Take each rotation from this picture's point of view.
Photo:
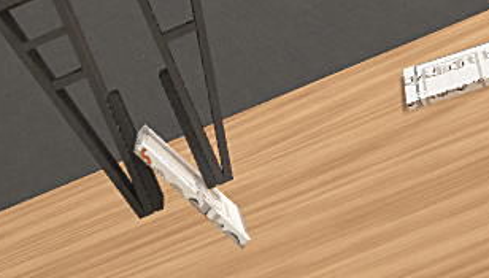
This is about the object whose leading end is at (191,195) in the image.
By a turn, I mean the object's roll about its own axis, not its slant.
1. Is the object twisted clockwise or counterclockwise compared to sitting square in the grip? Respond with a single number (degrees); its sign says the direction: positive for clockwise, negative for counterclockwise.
-25
